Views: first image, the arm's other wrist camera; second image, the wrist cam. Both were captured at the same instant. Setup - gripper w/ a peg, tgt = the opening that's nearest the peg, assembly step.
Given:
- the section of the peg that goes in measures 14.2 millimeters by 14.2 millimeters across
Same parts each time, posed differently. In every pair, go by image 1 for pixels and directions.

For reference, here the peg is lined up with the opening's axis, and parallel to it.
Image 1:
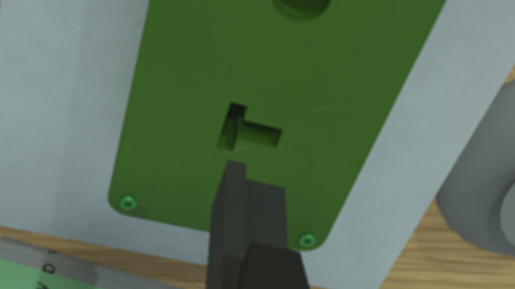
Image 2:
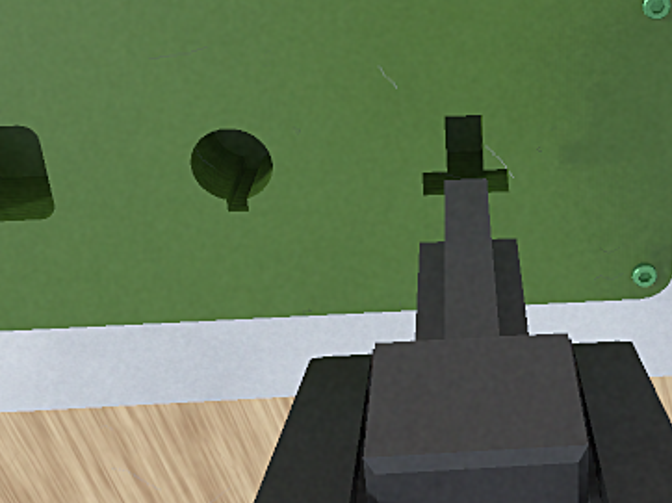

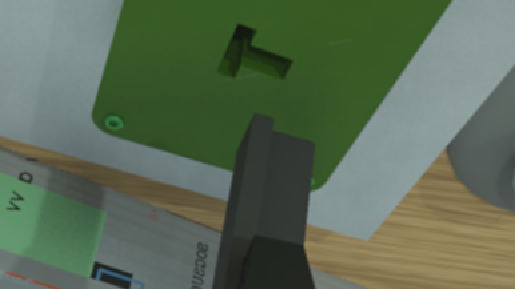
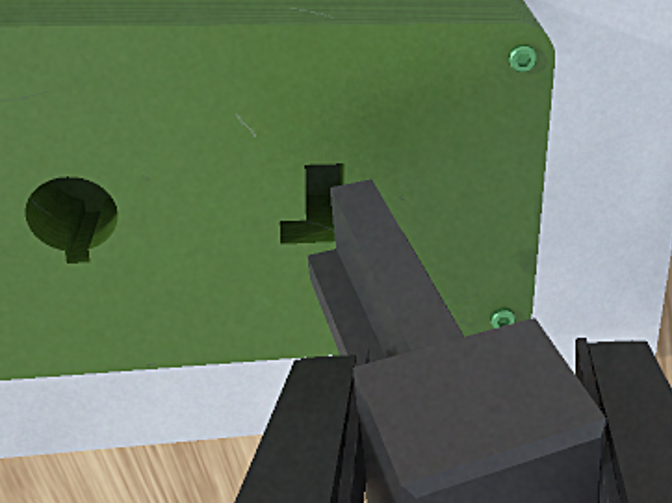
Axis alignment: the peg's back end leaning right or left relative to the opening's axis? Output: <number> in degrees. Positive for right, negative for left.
-4
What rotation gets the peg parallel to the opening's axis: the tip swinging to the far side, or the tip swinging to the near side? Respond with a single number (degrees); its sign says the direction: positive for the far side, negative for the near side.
+11
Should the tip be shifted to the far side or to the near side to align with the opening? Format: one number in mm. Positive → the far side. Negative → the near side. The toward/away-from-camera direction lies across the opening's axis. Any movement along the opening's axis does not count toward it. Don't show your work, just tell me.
-5.5
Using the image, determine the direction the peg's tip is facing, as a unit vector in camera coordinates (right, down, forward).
[0.10, -0.84, 0.53]
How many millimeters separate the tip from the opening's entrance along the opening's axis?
18.4 mm

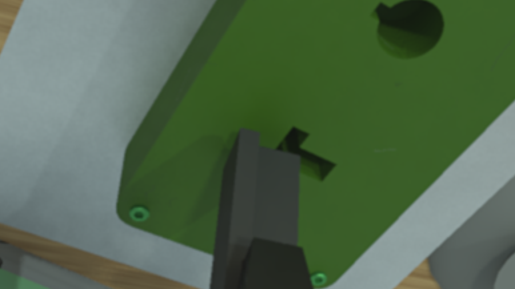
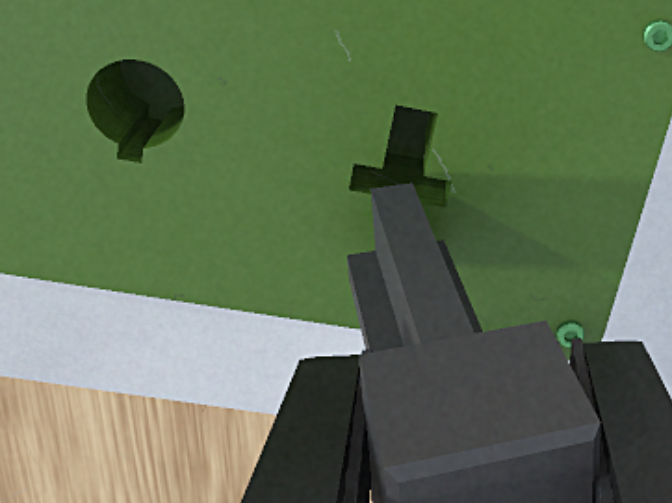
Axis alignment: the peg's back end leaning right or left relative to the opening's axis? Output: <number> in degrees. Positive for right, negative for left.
-7
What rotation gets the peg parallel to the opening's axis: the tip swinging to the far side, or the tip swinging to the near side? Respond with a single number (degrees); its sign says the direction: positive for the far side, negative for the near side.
+10
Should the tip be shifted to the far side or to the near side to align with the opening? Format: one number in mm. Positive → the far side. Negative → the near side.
+6.0
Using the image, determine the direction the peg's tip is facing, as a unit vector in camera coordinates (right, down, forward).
[0.02, -0.79, 0.62]
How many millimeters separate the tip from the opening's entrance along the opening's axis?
3.1 mm
